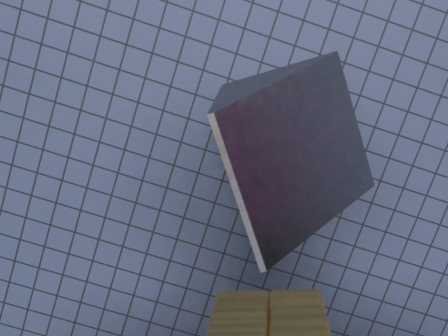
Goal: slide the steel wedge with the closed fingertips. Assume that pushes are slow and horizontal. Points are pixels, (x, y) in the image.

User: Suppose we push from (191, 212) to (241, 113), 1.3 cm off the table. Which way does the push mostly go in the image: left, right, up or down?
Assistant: up

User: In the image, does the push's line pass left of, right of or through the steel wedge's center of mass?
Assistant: Left of it

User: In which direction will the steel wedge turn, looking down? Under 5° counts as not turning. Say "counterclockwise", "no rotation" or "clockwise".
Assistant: clockwise
